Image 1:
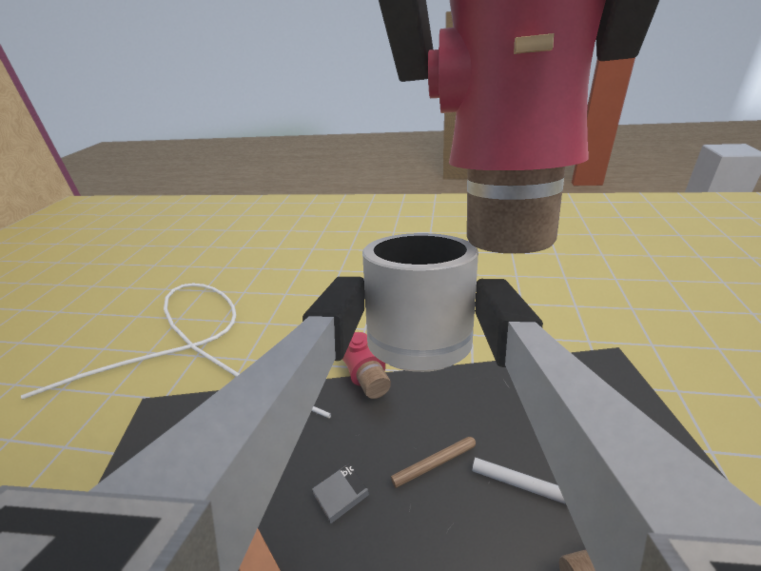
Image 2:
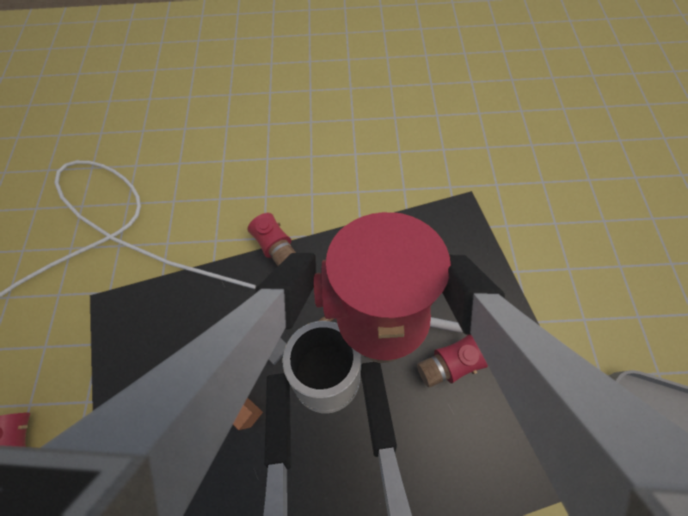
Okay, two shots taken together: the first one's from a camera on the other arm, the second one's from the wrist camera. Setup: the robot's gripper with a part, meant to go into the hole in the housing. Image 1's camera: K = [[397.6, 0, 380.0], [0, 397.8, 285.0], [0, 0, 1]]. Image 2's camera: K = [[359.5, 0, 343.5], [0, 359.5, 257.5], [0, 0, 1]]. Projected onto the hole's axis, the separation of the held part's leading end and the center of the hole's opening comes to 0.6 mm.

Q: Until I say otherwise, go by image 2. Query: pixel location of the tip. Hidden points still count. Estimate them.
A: (381, 334)
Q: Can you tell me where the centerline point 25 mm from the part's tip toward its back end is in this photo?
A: (383, 308)
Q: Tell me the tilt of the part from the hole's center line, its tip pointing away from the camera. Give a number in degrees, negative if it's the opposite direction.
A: +2
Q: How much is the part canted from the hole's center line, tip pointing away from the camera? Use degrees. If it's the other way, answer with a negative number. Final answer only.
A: +2
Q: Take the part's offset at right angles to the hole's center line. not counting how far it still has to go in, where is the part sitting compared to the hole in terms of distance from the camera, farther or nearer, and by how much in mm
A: farther, 8 mm
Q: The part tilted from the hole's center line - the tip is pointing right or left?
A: Right
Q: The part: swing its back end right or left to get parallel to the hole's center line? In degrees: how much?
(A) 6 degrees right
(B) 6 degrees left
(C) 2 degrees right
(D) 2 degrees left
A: C
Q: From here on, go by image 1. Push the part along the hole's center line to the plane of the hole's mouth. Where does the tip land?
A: (509, 241)
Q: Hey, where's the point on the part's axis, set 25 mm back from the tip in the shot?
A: (516, 140)
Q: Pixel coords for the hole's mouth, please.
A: (419, 248)
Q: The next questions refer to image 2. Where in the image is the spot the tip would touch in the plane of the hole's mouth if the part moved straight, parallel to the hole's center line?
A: (381, 335)
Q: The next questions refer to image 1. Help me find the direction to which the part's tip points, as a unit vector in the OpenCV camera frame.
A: [0.07, 0.91, 0.41]
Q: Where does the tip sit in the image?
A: (510, 239)
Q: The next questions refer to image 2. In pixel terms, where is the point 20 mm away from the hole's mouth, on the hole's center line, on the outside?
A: (316, 337)
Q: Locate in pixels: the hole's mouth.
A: (321, 356)
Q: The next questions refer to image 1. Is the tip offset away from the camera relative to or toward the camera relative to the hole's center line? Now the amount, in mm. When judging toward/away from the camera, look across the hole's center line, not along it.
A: 8 mm away
